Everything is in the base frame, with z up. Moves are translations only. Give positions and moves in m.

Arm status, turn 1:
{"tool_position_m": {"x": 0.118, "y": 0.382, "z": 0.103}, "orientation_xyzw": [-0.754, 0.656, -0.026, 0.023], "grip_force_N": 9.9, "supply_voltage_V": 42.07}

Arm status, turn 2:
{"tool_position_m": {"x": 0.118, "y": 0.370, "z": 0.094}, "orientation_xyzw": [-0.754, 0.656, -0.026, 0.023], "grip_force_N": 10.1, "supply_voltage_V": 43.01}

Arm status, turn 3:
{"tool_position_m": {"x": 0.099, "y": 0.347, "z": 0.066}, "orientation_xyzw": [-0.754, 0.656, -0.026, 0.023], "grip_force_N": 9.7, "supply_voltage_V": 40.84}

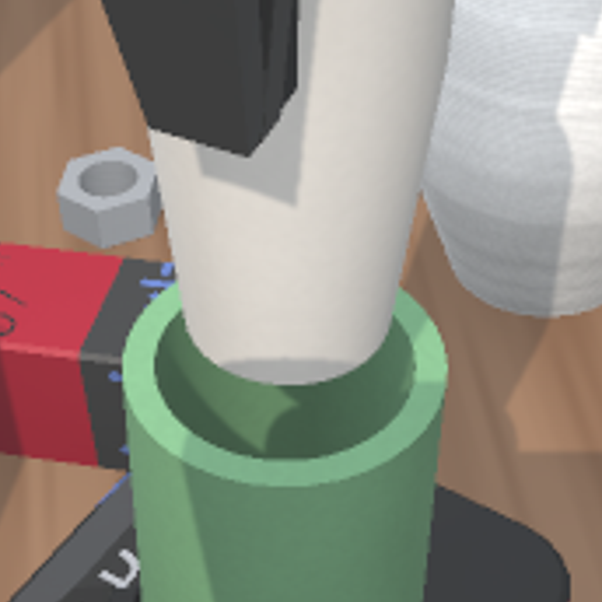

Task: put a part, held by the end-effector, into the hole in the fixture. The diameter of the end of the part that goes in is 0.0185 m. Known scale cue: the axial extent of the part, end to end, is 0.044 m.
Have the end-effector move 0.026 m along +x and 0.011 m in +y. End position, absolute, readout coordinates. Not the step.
{"x": 0.125, "y": 0.358, "z": 0.066}
